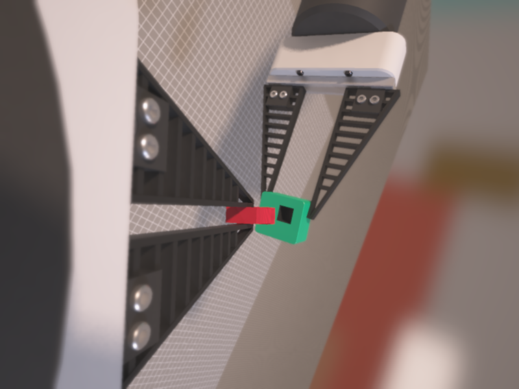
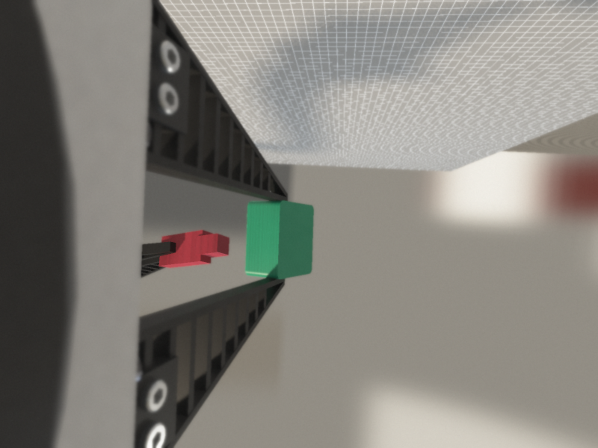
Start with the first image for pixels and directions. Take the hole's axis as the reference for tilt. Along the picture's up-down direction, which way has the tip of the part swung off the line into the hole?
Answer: Downward
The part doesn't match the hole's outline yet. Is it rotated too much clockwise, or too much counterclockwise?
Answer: It's rotated too much counterclockwise.
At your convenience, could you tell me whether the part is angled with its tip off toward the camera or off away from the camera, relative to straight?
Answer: Away
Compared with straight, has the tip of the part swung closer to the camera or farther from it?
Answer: farther
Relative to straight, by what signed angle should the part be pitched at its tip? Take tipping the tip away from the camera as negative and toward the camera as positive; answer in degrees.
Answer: +10.0°
